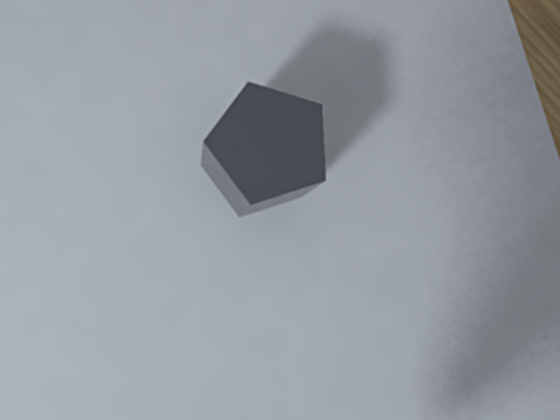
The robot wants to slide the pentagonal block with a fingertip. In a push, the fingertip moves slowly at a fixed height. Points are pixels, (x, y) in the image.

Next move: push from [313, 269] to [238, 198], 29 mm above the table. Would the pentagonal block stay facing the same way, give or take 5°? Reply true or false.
false
